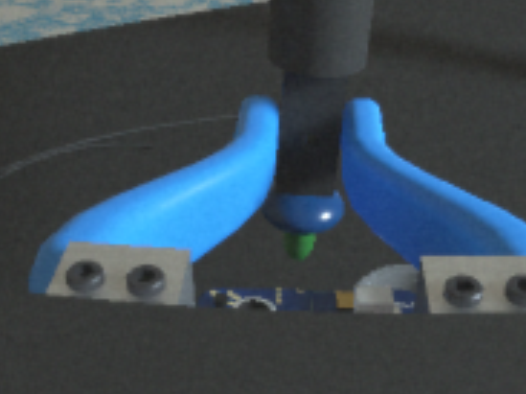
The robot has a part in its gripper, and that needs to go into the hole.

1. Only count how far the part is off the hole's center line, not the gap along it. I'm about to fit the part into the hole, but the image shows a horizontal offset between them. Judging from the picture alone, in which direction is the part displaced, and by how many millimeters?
Right, 9.9 mm.
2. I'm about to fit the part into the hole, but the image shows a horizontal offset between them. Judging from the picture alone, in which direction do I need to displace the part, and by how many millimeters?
Left, 9.9 mm.
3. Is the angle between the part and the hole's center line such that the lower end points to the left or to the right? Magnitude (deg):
3 degrees left
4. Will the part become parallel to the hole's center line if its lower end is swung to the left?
no
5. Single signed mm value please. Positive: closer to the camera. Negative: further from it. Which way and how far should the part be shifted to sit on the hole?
16.0
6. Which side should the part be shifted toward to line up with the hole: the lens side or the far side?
the lens side
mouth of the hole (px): (253, 310)
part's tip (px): (297, 255)
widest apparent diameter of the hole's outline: 34 px
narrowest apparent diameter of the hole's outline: 22 px
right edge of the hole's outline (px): (270, 310)
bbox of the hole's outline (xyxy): [236, 299, 270, 321]
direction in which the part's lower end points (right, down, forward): [-0.09, 0.91, 0.40]
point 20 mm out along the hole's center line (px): (251, 237)
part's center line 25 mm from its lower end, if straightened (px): (299, 163)
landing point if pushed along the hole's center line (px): (296, 267)
